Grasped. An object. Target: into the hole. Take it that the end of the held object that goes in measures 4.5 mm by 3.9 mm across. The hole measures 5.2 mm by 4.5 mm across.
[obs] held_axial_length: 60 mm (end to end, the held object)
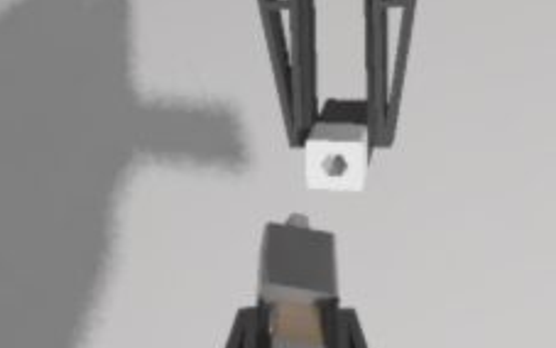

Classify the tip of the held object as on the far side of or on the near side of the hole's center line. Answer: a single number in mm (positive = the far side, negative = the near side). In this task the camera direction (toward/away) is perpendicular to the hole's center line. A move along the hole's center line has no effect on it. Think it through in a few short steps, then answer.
Tip at (297, 223), hole at (334, 165)
Gap along the axis ≈ 28.7 mm
Pushed straight in, it lands at (324, 157)
Its miss has a component of 4.6 px to the near side
Scale that way ≈ 4.89 px/mm
Offset = 4.6 / 4.89 = 0.9 mm
=> -0.9
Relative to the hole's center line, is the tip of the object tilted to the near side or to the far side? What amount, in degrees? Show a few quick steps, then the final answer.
If it were straight, the object would be seen about 28° from end-on
It's seen about 25° from end-on
Its back end leans 28 - 25 = 3° to the near side, so its tip points to the far side
=> Far side, 3°
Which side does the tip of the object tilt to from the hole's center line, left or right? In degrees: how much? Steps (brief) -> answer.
Tip at (297, 223)
30 mm back along its center line: (296, 315)
If it were straight, that would be at (260, 315)
The difference has a component of 33.5 px right
At about 7.1 px/mm, that's 33.5 / 7.1 = 4.7 mm
Its back end leans asin(4.7 / 30) = 9° that way, so its tip points left
=> Left, 9°
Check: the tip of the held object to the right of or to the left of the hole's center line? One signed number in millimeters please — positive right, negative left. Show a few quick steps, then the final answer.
Tip at (297, 223), hole at (334, 165)
Gap along the axis ≈ 28.7 mm
Pushed straight in, it lands at (324, 157)
Its miss has a component of 12.4 px left
Scale that way ≈ 5.36 px/mm
Offset = 12.4 / 5.36 = 2.3 mm
=> -2.3
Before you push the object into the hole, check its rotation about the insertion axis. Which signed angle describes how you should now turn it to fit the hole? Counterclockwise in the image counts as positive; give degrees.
+12°
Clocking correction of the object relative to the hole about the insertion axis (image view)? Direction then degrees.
CCW 12 deg
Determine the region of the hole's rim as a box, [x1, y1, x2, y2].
[321, 154, 347, 177]
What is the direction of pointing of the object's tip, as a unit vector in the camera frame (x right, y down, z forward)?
[0.01, -0.33, 0.94]
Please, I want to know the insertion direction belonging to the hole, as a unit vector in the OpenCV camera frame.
[0.18, -0.34, 0.92]
